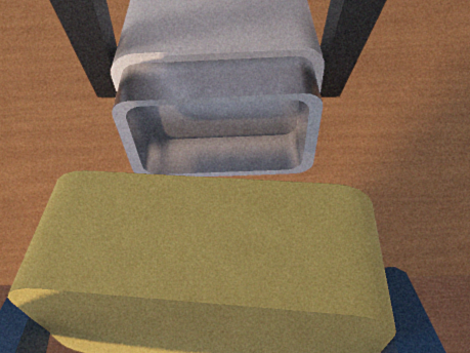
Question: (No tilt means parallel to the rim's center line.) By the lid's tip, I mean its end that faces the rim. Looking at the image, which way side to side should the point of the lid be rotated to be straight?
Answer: Left
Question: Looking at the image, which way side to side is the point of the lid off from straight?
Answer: Right
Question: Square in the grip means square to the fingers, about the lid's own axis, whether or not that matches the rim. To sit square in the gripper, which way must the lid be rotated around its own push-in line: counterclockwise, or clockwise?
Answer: It must be rotated counterclockwise, by 3 degrees.
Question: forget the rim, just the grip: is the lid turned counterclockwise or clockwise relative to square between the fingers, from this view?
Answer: clockwise
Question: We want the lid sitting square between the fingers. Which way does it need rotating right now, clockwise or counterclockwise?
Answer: It needs rotating counterclockwise, by 3°.
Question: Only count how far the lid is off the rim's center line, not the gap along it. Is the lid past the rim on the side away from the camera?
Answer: No
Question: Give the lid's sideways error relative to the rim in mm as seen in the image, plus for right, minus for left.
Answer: -1.2 mm
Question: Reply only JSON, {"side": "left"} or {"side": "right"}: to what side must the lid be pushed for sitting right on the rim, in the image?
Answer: {"side": "right"}
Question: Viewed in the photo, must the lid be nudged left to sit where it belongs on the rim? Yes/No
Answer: No
